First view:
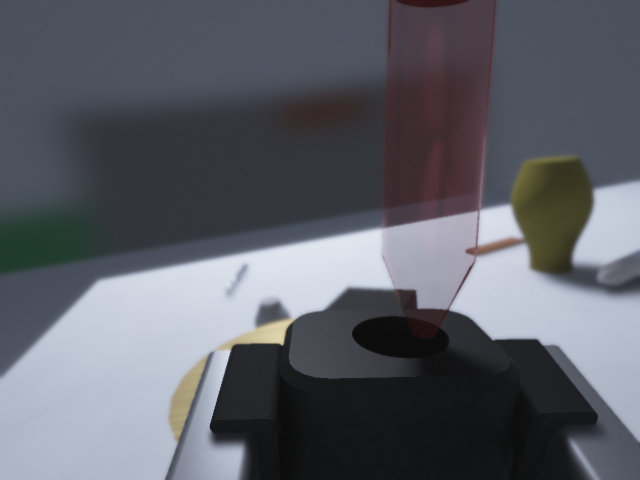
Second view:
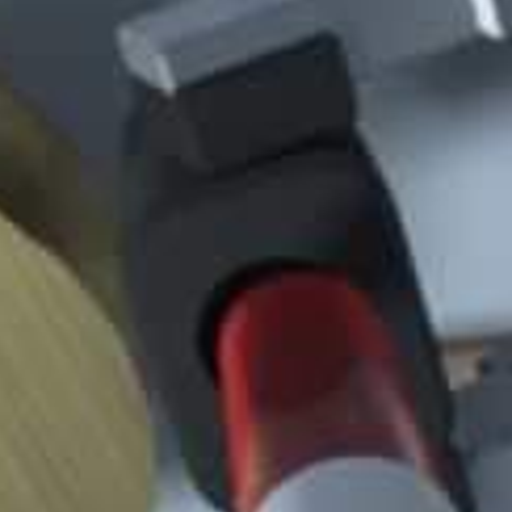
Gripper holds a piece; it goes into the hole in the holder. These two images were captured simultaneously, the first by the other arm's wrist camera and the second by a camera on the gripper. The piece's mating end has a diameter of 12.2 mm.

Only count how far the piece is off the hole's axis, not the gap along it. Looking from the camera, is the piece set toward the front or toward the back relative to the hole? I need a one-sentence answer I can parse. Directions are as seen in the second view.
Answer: It is set toward the front.
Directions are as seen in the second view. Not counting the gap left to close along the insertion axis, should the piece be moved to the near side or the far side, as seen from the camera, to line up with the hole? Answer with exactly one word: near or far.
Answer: far
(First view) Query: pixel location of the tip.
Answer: (423, 333)
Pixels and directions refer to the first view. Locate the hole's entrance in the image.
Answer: (399, 334)
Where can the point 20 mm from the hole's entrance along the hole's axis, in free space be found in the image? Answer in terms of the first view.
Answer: (404, 193)
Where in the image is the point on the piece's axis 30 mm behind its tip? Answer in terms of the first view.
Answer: (435, 105)
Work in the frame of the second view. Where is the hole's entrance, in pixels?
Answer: (279, 336)
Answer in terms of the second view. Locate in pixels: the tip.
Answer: (290, 301)
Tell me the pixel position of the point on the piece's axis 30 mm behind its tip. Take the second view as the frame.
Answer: (330, 459)
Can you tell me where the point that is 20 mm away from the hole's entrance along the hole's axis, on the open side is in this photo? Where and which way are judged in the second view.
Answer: (301, 437)
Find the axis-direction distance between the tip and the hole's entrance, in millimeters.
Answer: 1.0 mm
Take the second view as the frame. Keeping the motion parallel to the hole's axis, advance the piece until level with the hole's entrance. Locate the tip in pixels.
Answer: (289, 297)
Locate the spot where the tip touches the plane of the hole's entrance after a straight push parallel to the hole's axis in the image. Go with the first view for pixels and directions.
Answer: (423, 339)
